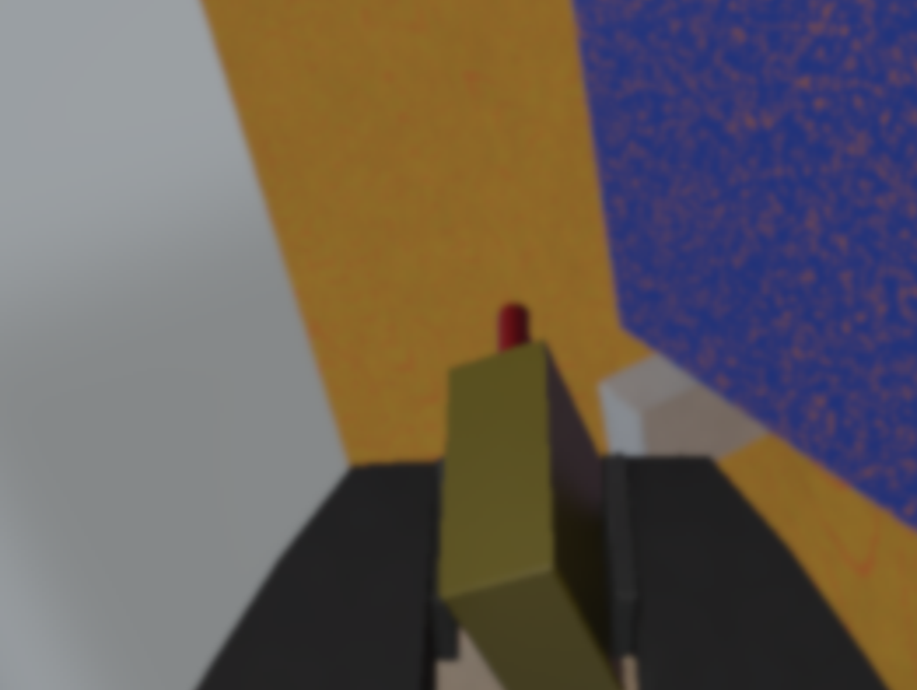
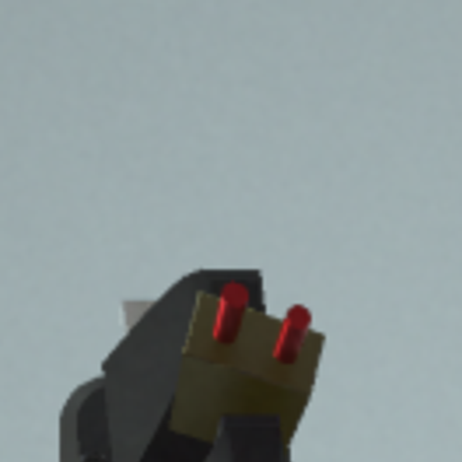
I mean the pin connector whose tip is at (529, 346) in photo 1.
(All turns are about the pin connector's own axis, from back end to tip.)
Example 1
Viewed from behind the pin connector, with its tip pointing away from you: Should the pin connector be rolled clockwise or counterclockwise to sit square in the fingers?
clockwise
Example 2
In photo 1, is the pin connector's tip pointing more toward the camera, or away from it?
away
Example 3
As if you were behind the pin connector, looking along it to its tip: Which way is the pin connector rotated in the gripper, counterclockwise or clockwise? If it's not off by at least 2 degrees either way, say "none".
counterclockwise
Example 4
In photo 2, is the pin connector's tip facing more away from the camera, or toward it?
toward
